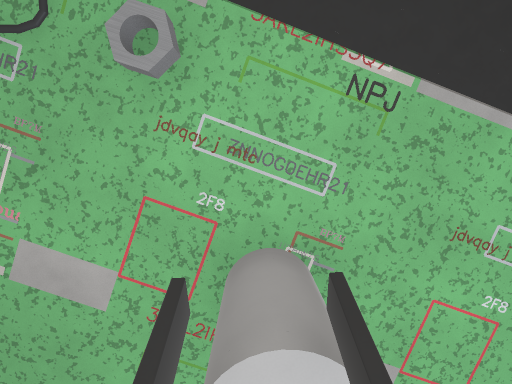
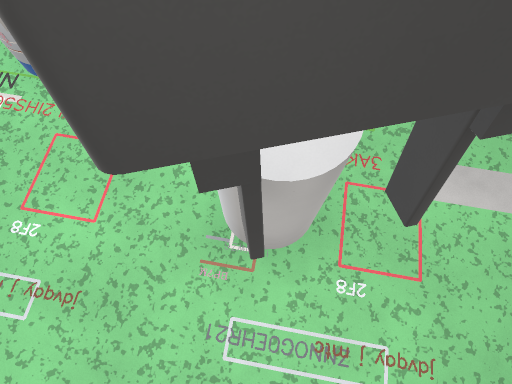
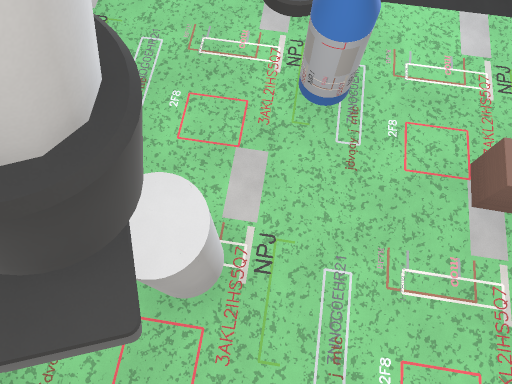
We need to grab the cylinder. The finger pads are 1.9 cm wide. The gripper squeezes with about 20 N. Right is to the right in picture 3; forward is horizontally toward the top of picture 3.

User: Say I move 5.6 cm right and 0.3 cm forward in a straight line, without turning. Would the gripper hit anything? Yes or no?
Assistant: Yes
